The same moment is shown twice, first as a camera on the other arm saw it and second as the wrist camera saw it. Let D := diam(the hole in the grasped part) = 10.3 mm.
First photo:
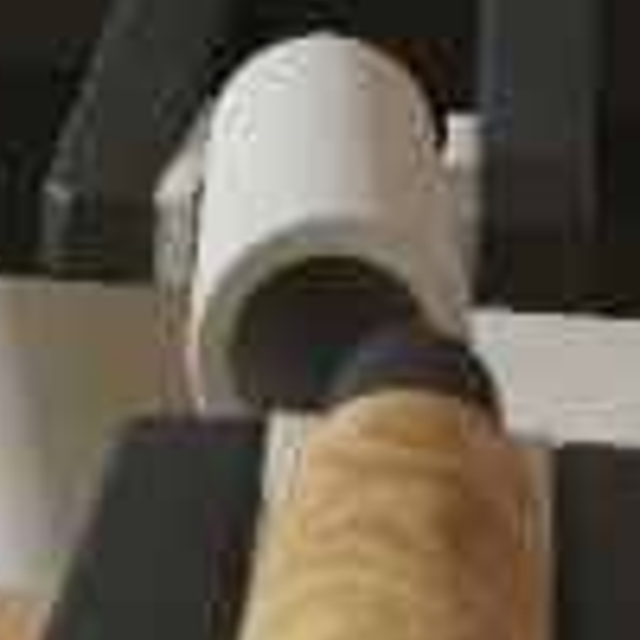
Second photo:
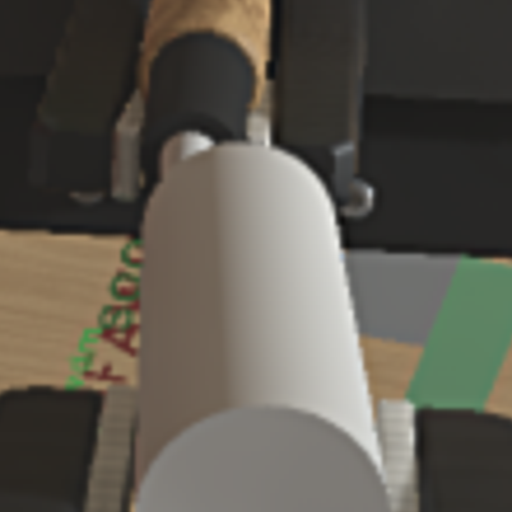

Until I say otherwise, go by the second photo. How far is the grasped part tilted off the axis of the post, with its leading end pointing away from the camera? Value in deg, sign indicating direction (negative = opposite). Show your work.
Leading end at (239, 232)
30 mm back along its center line: (254, 425)
If it were straight, that would be at (220, 454)
The difference has a component of 30.7 px toward the camera
At about 14.69 px/mm, that's 30.7 / 14.69 = 2.1 mm
Its rear end leans asin(2.1 / 30) = 4° that way, so its leading end points away from the camera
=> +4
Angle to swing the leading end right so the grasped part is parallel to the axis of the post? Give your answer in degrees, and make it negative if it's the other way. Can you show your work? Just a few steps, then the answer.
Leading end at (239, 232)
30 mm back along its center line: (254, 425)
If it were straight, that would be at (220, 454)
The difference has a component of 30.6 px right
At about 16.66 px/mm, that's 30.6 / 16.66 = 1.8 mm
Its rear end leans asin(1.8 / 30) = 3° that way, so its leading end points left
=> +3
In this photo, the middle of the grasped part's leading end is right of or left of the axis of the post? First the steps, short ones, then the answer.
Leading end at (239, 232), post at (181, 219)
Gap along the axis ≈ 0.8 mm
Pushed straight on, it lands at (239, 228)
Its miss has a component of 59.0 px right
Scale that way ≈ 13.67 px/mm
Offset = 59.0 / 13.67 = 4.3 mm
=> right
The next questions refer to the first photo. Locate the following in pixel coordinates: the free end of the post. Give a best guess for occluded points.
(418, 355)
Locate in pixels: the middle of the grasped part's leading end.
(331, 354)
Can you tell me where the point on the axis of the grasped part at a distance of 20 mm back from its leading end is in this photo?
(326, 241)
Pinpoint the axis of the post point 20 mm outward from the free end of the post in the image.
(425, 265)
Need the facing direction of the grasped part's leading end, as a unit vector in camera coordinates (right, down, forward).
[0.07, 0.14, -0.99]
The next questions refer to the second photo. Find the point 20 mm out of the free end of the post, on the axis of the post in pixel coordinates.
(161, 354)
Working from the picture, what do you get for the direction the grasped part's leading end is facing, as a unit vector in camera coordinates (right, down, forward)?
[-0.06, -0.28, 0.96]
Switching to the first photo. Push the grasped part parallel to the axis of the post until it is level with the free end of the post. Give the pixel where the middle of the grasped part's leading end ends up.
(330, 358)
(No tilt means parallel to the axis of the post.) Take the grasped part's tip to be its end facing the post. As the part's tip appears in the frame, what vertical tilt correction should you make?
Tip tilted up
